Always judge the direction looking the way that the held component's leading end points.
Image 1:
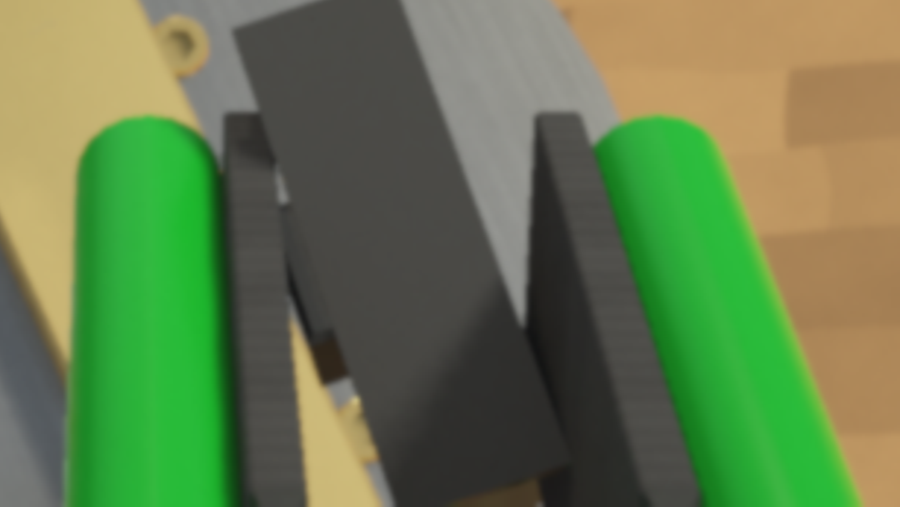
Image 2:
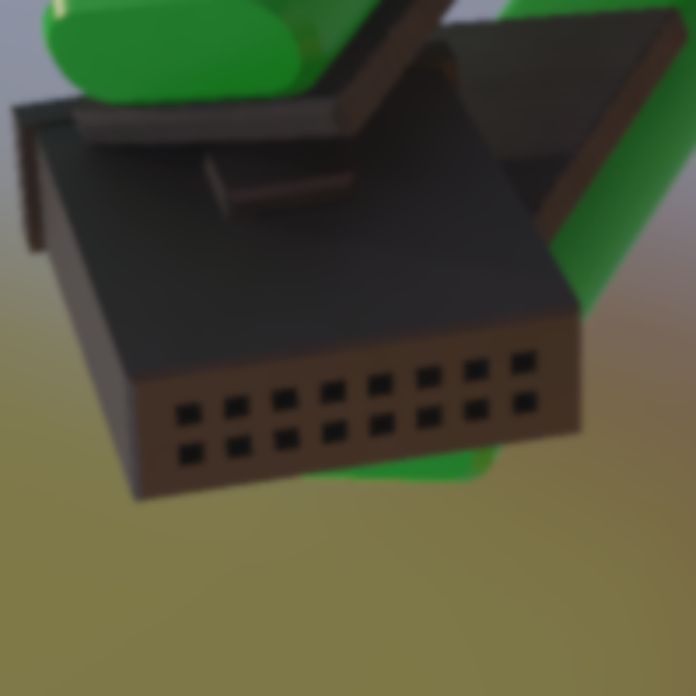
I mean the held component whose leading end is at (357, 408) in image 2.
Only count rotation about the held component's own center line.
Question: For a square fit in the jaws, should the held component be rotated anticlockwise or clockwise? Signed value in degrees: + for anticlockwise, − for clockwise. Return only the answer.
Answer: -18

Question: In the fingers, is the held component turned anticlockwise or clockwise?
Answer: Anticlockwise

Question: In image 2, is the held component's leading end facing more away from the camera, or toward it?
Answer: Toward
